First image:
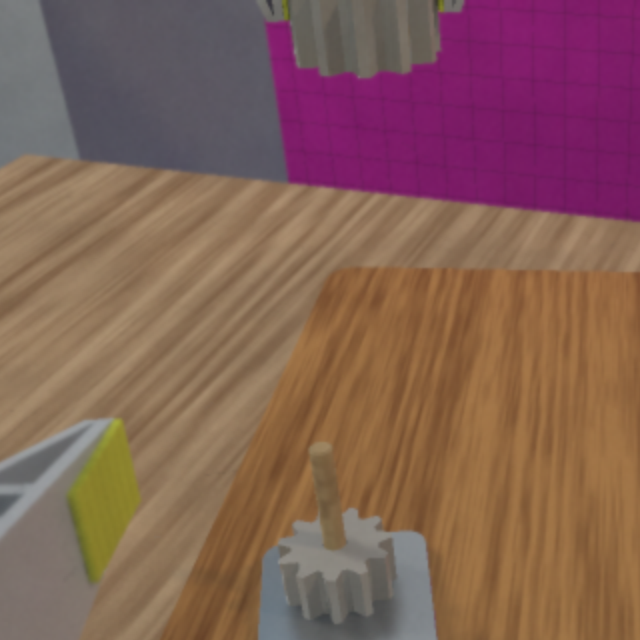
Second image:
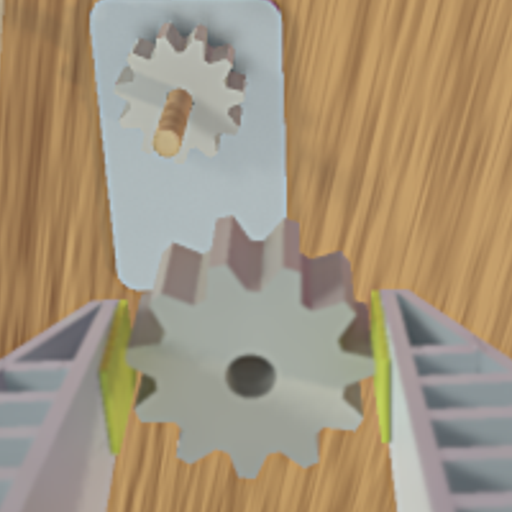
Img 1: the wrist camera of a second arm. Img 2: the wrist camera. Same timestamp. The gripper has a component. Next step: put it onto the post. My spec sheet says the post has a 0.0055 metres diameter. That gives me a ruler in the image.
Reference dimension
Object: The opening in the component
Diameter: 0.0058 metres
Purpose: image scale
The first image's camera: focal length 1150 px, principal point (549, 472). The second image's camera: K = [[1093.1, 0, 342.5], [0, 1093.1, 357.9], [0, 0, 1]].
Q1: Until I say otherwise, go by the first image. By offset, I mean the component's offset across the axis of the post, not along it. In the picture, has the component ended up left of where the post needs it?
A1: No
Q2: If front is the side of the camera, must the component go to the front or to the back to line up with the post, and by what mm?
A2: To the front, 5.2 mm.
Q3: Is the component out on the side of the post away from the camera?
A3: Yes
